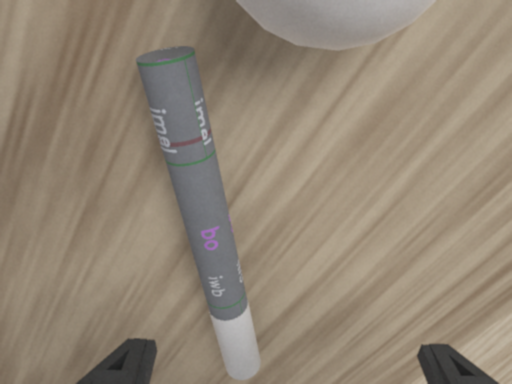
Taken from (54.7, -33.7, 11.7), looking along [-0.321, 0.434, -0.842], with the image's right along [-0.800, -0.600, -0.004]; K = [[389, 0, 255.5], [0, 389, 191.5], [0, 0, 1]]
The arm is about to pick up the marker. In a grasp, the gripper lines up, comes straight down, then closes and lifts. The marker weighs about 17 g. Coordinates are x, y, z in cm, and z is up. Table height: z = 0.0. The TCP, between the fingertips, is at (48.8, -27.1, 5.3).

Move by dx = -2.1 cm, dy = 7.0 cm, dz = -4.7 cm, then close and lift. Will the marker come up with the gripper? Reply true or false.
true

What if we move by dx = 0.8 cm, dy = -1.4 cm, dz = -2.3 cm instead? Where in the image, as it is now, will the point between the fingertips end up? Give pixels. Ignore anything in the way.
(290, 242)

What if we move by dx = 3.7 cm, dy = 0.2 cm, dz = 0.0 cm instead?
(160, 290)

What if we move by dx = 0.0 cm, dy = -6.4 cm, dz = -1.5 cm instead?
(467, 141)

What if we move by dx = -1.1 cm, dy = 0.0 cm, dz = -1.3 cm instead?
(313, 322)

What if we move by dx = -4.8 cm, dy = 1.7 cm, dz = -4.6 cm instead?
(342, 313)

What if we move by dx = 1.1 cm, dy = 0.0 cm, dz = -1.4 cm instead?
(253, 289)

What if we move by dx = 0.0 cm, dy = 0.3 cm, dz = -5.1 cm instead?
(273, 232)
